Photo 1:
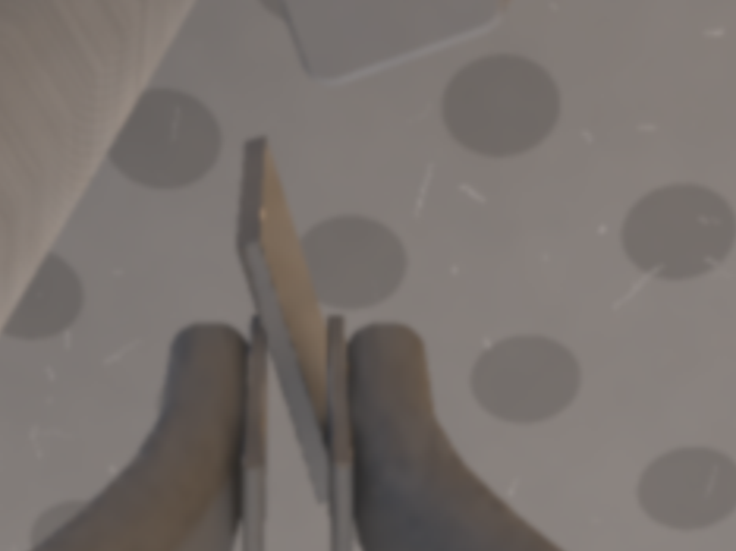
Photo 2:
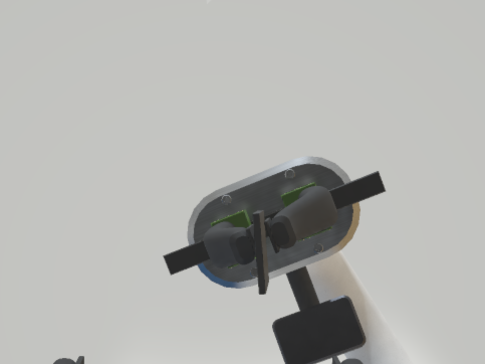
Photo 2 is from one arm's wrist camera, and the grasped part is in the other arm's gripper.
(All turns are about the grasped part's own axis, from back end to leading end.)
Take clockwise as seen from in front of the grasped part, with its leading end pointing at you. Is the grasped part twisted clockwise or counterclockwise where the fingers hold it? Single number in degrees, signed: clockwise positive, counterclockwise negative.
+17
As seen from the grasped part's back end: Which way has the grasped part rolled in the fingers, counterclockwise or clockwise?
counterclockwise
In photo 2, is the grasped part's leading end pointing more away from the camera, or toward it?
toward
